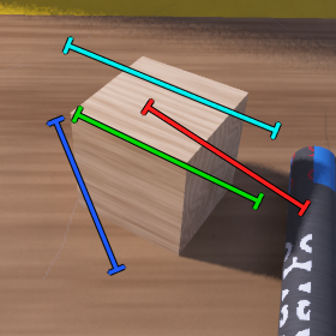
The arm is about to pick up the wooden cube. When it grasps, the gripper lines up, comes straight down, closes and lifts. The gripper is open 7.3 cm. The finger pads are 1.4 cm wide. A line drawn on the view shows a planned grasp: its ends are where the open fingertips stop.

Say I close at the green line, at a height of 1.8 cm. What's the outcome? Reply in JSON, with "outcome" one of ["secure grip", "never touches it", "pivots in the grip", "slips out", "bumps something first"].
{"outcome": "secure grip"}
